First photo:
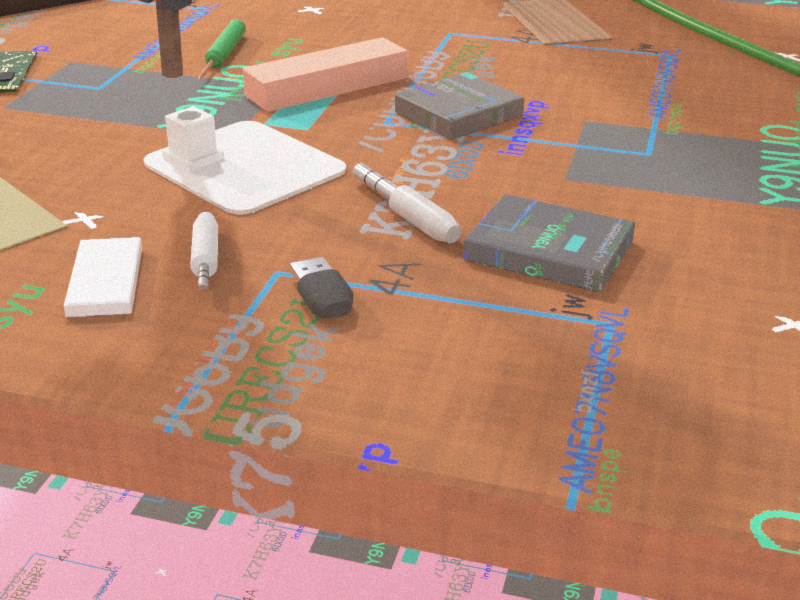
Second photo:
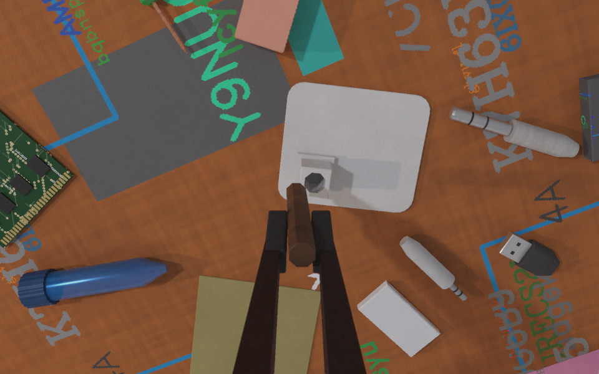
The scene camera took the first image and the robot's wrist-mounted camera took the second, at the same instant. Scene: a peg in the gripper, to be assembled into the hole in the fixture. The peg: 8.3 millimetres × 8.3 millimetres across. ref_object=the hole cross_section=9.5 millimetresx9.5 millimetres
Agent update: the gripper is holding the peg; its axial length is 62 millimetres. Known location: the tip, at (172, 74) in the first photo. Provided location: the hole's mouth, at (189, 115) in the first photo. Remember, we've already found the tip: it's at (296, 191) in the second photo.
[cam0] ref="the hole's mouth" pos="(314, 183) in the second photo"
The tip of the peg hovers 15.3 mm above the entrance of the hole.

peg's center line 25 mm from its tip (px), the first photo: (167, 13)
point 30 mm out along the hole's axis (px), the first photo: (182, 43)
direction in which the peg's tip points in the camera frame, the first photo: [-0.04, 0.83, 0.56]
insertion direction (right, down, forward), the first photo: [-0.01, 0.84, 0.54]
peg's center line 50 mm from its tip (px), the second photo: (300, 239)
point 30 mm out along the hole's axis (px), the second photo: (317, 205)
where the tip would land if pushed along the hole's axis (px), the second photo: (296, 181)
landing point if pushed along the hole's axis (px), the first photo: (176, 109)
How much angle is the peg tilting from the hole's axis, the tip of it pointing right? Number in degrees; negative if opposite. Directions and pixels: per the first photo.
-1
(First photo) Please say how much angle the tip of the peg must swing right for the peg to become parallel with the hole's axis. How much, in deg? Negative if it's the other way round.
+1
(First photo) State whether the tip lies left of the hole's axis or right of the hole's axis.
left
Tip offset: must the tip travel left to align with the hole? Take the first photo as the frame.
no
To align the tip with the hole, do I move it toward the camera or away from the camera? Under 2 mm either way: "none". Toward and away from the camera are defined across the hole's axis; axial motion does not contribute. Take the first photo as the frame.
toward
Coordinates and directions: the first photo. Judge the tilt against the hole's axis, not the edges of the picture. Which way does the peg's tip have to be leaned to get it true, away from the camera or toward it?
Toward
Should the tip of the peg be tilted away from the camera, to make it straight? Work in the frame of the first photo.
No
